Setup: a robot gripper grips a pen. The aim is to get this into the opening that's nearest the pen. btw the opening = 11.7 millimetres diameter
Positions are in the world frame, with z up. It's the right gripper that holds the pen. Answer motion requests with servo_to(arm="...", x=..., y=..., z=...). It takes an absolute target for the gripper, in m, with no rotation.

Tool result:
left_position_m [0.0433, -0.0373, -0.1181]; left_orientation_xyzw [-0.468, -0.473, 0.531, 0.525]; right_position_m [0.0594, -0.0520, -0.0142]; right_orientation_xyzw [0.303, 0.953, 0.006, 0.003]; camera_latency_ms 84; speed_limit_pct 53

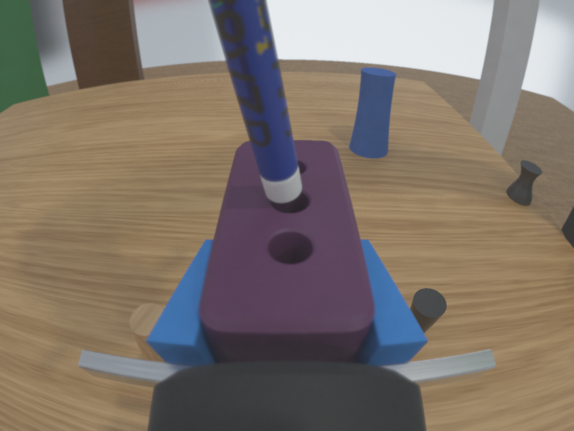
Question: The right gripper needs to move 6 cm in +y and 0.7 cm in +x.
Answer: servo_to(arm="right", x=0.0664, y=0.0080, z=-0.0142)
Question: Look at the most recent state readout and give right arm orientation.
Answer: [0.303, 0.953, 0.006, 0.003]
